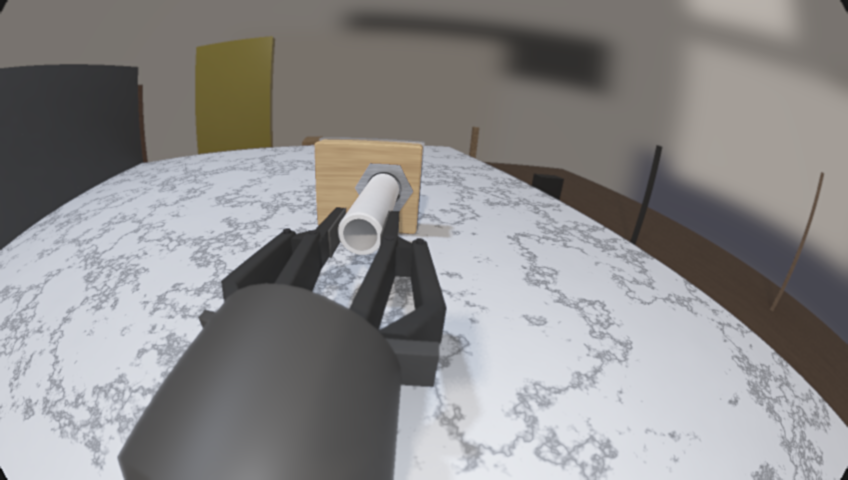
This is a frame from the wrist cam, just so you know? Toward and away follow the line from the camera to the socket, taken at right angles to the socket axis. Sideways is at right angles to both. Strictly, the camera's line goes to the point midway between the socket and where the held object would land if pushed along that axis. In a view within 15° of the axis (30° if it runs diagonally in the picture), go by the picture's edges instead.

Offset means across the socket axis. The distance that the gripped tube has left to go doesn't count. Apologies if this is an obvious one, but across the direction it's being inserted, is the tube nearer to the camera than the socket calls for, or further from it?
nearer

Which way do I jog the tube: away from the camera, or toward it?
away
